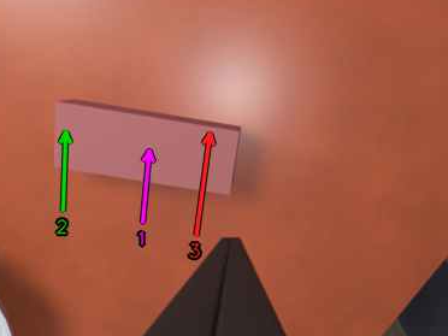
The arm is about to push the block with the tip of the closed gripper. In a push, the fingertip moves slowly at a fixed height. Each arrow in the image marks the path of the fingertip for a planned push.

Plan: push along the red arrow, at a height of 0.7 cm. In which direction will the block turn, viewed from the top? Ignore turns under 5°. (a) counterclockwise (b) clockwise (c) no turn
a
